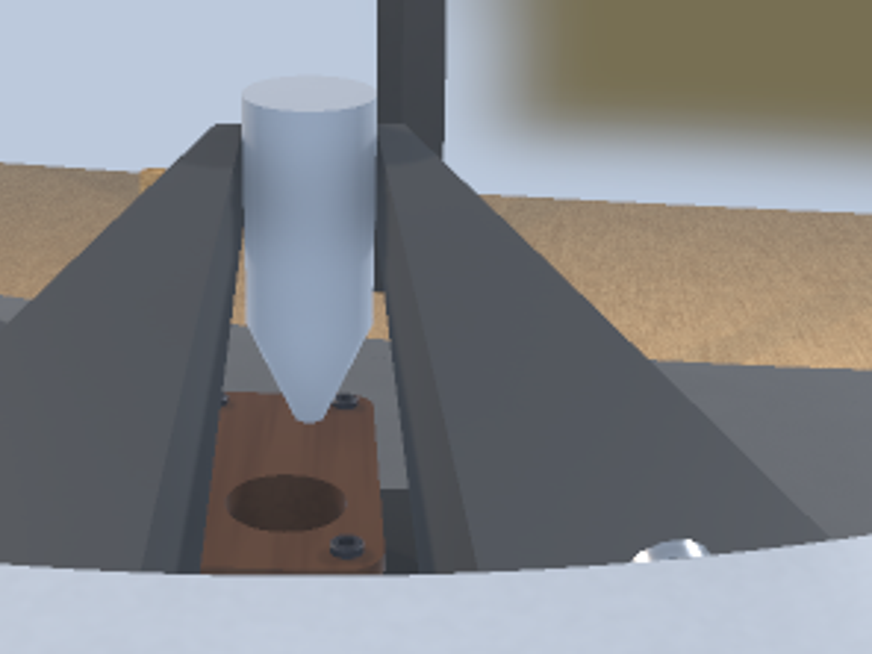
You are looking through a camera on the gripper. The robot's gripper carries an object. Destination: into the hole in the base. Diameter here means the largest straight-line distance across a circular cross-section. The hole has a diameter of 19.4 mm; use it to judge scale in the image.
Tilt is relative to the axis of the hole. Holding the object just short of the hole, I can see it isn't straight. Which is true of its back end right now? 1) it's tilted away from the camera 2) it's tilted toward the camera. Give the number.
2
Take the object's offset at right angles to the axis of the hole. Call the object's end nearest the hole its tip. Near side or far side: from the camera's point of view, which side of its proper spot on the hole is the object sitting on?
Far side
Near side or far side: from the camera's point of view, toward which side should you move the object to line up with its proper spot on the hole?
Near side
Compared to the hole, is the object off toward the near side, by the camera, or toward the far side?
Toward the far side, 1.6 mm.
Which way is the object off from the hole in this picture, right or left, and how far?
Right, 3.6 mm
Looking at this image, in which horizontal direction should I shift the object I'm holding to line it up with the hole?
To the left.
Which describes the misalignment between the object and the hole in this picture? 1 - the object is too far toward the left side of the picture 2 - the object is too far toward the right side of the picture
2
